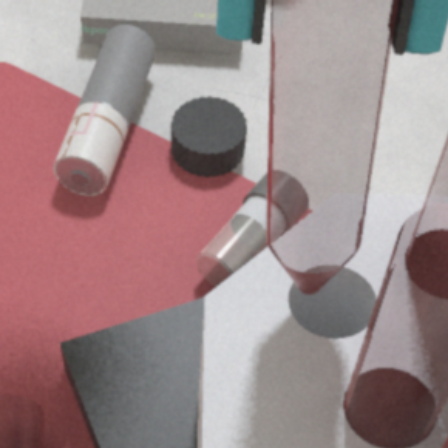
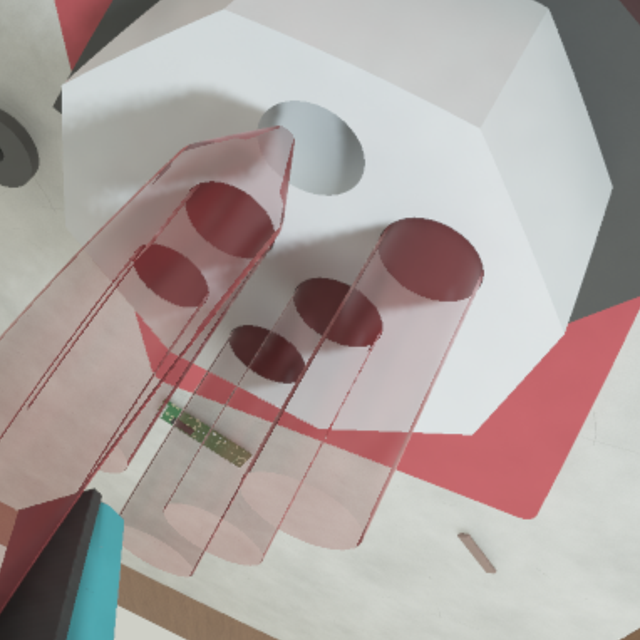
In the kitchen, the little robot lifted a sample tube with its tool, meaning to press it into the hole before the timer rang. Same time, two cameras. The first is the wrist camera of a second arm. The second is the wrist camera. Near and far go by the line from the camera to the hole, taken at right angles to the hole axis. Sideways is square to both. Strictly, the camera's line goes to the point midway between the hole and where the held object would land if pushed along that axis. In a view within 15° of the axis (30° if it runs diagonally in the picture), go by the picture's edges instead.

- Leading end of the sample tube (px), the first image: [309, 285]
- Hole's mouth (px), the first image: [332, 301]
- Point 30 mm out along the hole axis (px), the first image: [350, 231]
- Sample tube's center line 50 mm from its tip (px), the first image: [320, 153]
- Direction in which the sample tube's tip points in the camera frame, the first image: [0.07, 0.46, 0.89]
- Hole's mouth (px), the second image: [309, 149]
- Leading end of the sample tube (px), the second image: [281, 138]
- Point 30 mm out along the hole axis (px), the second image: [241, 241]
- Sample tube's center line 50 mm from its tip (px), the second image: [135, 297]
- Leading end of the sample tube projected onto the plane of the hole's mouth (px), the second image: [295, 122]
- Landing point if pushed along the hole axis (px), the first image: [306, 298]
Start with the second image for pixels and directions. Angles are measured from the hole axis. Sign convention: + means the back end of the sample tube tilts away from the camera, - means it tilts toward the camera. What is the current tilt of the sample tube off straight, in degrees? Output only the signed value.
-3
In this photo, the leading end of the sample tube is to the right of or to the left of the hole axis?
Left
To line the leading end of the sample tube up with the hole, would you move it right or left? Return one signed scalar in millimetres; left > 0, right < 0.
-6.0
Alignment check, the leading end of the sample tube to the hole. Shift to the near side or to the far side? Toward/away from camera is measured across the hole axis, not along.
Far side
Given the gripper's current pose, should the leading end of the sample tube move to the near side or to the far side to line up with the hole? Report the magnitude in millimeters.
Far side, 3.9 mm
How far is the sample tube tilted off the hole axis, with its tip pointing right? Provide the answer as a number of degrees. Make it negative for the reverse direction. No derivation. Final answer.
3
